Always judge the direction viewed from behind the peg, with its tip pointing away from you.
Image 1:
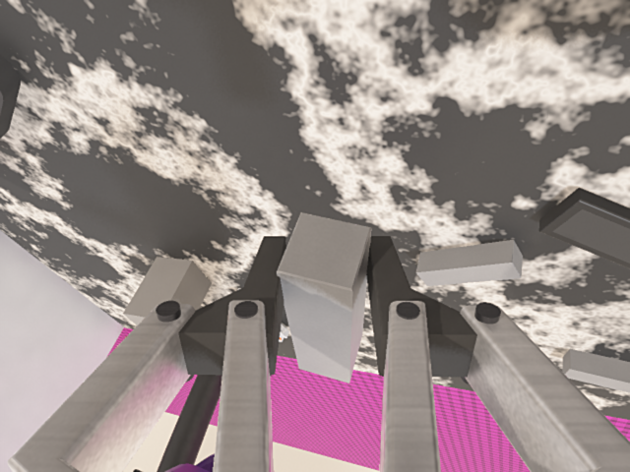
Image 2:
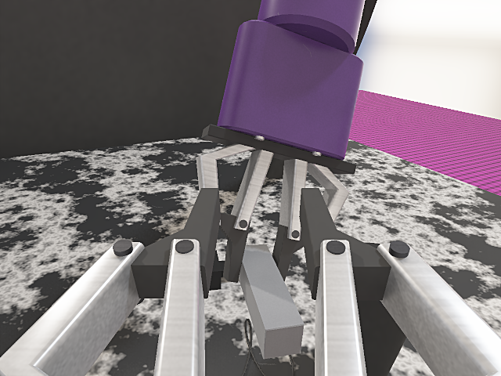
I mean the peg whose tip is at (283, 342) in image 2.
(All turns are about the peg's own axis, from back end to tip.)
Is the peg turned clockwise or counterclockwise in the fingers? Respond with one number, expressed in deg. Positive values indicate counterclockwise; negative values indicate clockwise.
-16
